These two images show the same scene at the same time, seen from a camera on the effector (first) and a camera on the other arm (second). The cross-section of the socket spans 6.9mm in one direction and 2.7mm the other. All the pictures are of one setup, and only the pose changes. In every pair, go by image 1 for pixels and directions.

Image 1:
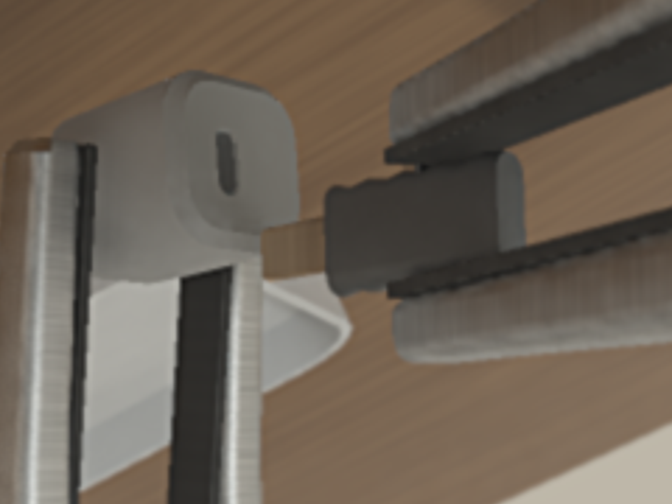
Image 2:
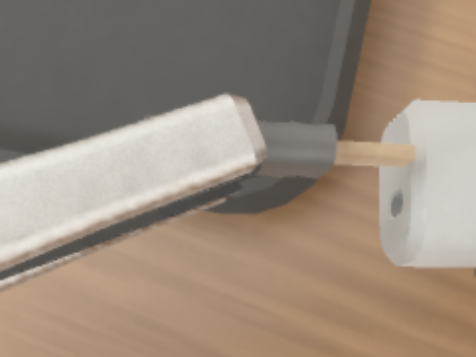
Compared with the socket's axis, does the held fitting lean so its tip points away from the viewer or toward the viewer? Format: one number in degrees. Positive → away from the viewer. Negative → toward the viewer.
0.8
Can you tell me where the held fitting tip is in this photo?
[266, 255]

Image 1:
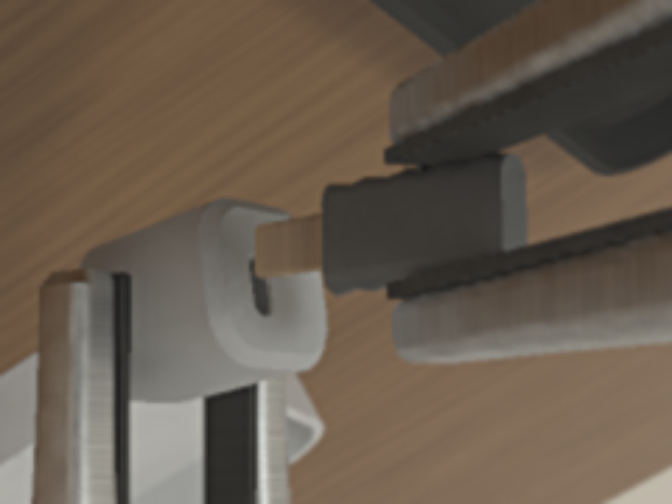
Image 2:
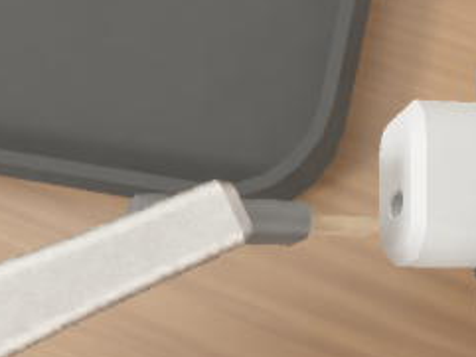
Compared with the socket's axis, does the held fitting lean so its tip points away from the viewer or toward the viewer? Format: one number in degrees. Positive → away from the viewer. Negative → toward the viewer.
2.7
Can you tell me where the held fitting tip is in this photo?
[260, 251]

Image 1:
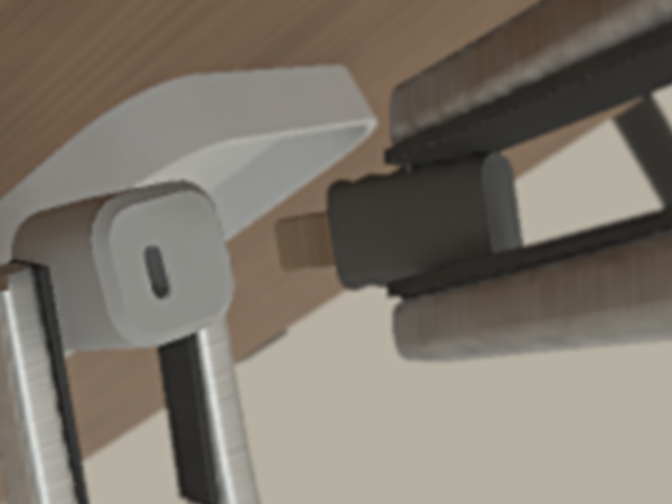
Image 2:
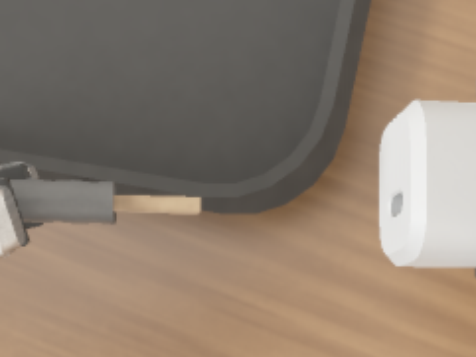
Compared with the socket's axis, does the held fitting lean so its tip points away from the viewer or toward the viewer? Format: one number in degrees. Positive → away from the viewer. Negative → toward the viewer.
0.0
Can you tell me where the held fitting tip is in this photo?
[283, 245]

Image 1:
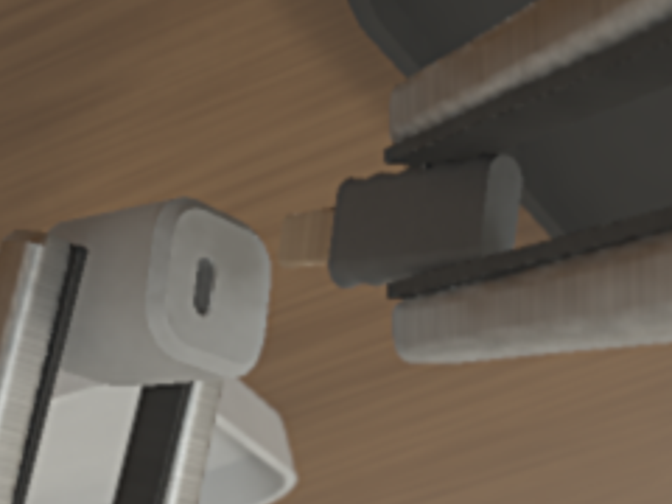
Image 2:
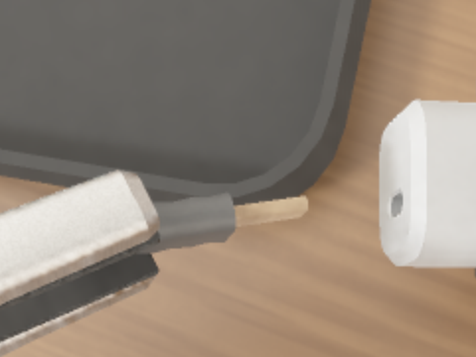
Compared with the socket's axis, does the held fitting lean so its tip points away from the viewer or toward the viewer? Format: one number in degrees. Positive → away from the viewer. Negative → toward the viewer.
11.7
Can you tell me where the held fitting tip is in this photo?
[286, 241]

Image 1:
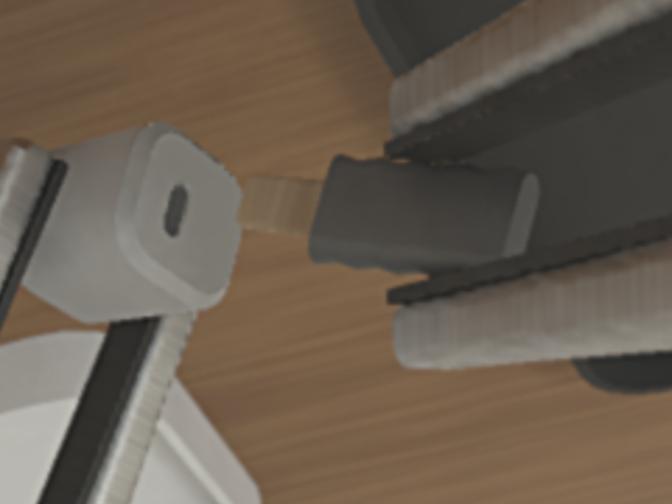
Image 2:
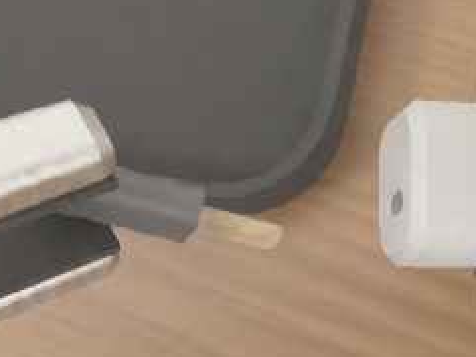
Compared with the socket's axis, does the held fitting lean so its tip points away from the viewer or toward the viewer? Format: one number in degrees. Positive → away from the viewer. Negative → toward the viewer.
-5.1
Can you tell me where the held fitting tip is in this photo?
[245, 201]
